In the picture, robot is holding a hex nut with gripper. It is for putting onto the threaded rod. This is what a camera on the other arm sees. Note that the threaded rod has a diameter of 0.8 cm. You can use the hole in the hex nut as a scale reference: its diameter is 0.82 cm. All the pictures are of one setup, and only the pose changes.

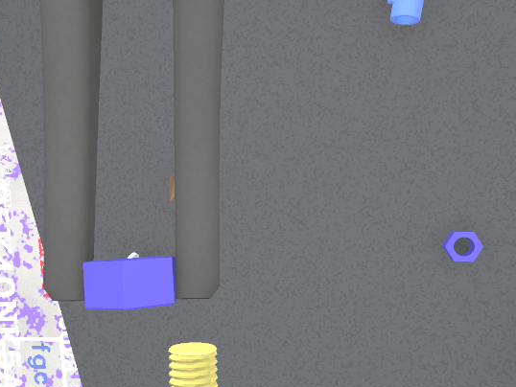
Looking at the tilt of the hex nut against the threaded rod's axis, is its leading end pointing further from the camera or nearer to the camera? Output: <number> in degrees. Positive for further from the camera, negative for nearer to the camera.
0

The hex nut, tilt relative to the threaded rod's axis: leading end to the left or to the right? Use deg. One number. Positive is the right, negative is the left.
2

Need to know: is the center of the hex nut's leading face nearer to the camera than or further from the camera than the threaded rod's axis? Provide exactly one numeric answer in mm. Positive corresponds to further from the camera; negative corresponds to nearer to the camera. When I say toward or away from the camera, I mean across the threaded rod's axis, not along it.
-4

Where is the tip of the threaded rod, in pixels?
(192, 347)

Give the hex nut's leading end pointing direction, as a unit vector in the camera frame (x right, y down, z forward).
[0.06, 1.00, -0.02]

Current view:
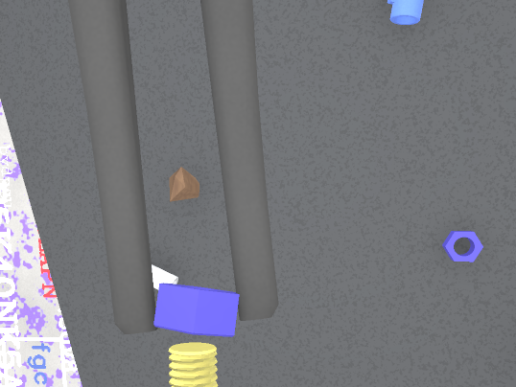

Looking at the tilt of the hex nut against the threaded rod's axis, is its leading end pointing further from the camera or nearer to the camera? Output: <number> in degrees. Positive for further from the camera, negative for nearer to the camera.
-3

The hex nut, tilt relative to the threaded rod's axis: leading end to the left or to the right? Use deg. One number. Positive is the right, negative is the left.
-9

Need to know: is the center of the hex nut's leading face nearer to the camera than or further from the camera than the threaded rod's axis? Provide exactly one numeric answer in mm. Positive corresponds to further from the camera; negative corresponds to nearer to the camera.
2

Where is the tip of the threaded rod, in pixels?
(192, 347)

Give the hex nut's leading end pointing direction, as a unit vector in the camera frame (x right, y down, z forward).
[-0.13, 0.99, -0.09]

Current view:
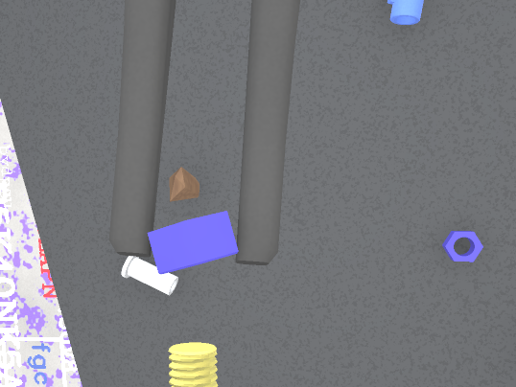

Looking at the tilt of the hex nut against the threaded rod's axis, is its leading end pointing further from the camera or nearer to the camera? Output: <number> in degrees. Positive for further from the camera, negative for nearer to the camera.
-1

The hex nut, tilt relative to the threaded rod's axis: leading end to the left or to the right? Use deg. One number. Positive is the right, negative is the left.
14

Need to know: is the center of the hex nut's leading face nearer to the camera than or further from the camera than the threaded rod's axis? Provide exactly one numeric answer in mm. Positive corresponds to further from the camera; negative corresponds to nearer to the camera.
0

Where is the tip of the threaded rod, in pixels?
(192, 347)

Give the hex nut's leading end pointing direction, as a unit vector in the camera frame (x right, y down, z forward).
[0.27, 0.96, -0.04]

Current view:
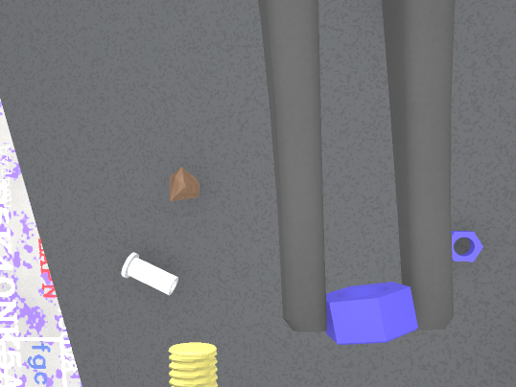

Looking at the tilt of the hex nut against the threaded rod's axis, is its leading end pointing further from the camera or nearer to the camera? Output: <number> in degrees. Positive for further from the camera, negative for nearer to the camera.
3

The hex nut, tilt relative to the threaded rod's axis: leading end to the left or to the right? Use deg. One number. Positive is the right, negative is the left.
10

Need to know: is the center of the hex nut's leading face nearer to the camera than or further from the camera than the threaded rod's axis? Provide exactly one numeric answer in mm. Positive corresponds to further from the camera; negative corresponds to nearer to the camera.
5

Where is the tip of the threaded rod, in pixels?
(192, 347)

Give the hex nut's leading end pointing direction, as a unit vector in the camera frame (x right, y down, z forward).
[0.19, 0.98, 0.00]

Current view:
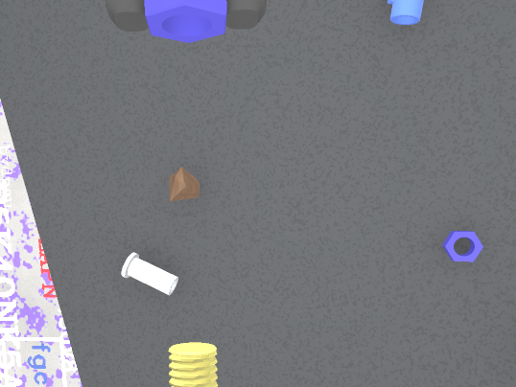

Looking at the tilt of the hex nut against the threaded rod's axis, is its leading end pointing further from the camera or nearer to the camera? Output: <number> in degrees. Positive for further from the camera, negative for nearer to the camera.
0

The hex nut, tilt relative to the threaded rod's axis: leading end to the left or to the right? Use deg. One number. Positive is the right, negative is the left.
0

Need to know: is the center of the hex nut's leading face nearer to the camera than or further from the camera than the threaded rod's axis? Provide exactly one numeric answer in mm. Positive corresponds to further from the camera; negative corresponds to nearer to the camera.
0

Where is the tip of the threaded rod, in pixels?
(192, 347)

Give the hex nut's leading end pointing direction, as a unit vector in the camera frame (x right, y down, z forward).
[0.02, 1.00, -0.02]

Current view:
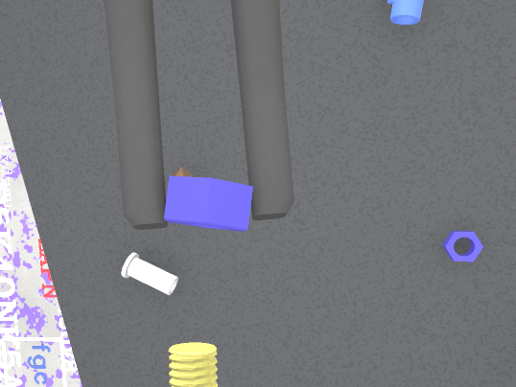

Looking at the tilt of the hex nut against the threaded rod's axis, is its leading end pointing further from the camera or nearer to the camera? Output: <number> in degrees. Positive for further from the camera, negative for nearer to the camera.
0

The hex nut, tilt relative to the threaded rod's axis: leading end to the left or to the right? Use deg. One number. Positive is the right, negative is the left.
-8

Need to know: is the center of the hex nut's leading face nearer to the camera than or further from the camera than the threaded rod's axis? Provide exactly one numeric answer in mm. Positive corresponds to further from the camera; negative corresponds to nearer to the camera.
-2

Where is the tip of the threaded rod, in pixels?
(192, 347)

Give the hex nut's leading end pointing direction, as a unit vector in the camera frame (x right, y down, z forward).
[-0.12, 0.99, -0.03]

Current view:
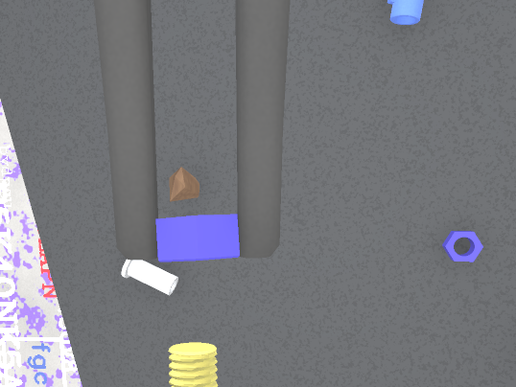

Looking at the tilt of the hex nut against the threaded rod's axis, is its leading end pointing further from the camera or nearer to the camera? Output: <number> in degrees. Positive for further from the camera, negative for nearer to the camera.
0

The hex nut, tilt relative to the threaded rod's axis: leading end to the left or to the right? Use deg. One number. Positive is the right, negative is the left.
2

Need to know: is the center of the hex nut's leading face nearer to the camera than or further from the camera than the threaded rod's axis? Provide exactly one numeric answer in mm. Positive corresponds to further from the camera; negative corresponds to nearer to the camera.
1

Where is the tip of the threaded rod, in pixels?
(192, 347)

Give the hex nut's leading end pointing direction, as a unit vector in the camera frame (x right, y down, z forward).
[0.06, 1.00, -0.02]
